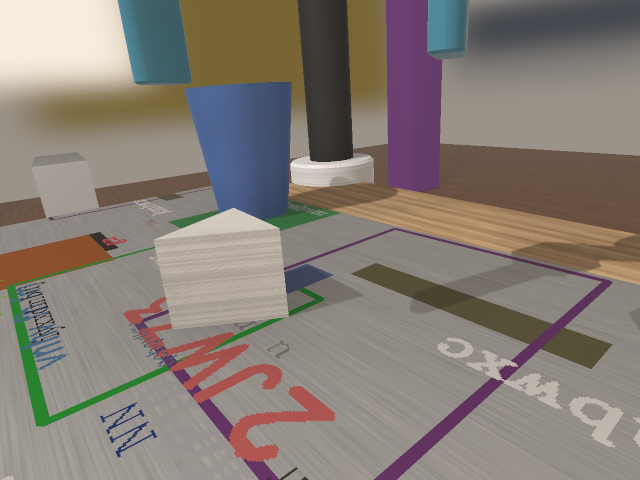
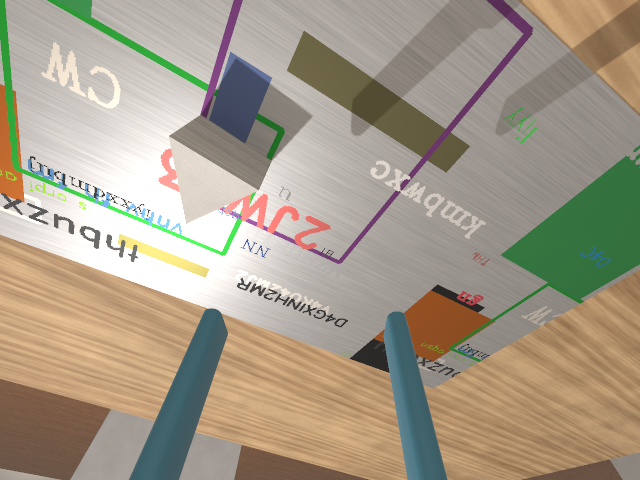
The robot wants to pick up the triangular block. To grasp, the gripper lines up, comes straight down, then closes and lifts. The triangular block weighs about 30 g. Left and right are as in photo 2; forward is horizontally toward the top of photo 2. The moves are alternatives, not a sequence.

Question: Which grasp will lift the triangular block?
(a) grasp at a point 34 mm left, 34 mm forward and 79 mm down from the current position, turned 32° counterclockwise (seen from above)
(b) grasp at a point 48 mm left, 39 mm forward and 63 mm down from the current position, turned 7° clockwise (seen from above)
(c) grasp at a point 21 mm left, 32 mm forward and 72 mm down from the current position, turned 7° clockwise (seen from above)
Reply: (b)

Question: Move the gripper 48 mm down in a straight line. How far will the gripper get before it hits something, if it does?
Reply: All the way

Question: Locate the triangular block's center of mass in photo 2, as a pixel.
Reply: (217, 170)

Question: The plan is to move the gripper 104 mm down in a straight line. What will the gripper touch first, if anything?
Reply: The table
